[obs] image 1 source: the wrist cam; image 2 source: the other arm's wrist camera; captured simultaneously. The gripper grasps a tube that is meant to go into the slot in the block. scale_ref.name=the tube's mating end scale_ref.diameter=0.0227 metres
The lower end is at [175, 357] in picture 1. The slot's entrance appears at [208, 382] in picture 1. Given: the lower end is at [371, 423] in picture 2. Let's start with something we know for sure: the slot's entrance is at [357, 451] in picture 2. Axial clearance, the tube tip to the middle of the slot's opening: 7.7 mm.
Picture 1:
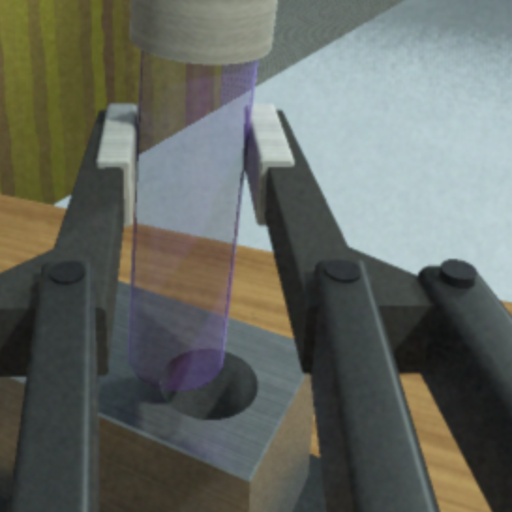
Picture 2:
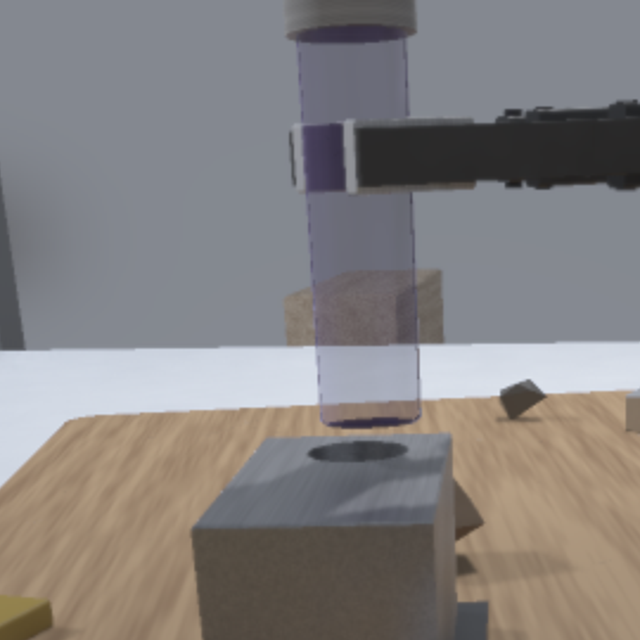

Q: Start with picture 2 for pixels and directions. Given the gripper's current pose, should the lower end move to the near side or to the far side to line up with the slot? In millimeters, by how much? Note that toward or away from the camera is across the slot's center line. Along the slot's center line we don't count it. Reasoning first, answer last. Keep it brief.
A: Picture 2: lower end at [371, 423], slot at [357, 451]
Picture 1: lower end at [175, 357], slot at [208, 382]
Let g be the gap along the axis, d the offset away from picture 2's camera, and s the offset to the right in picture 2
s ≈ 3.4 mm
In picture 2 it looks 6.1 mm out along the axis: 0.98 g + 0.2 d = 6.1
In picture 1 it looks -8.1 mm across the axis (right is positive): 0.95 d - 0.32 s = -8.1
Solving: g = 7.7 mm, d = -7.4 mm
So: far side, 7.4 mm
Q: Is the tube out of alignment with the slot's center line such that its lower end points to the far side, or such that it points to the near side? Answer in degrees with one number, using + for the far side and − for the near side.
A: -4
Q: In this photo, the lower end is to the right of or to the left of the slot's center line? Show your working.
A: Lower end at [371, 423], slot at [357, 451]
Gap along the axis ≈ 7.7 mm
Pushed straight in, it lands at [373, 457]
Its miss has a component of 14.8 px right
Scale that way ≈ 4.37 px/mm
Offset = 14.8 / 4.37 = 3.4 mm
So: right
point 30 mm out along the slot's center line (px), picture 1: [211, 278]
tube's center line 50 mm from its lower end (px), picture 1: [189, 172]
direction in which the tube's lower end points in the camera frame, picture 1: [-0.06, 0.91, 0.41]
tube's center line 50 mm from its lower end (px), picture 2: [359, 184]
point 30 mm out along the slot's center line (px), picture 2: [350, 317]
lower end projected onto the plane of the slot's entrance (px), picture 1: [175, 383]
